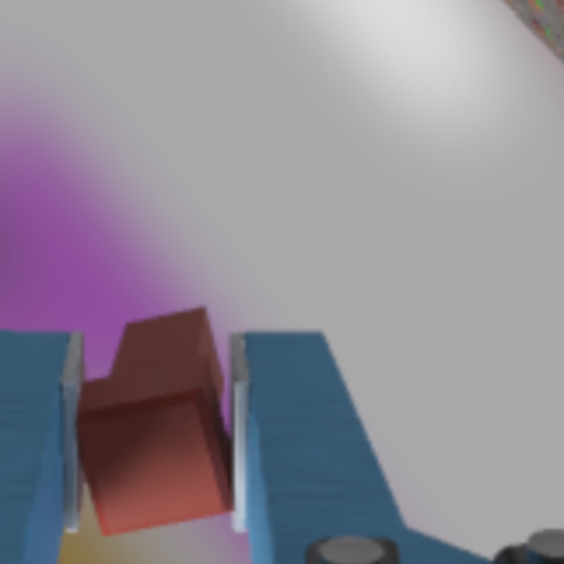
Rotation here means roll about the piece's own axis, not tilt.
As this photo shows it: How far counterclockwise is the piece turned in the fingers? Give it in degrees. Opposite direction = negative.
14
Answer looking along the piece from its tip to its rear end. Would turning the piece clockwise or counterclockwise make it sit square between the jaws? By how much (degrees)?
14 degrees counterclockwise
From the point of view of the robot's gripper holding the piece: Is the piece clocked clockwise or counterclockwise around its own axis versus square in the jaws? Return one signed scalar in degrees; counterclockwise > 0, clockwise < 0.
14
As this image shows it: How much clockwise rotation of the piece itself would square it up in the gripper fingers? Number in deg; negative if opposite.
14
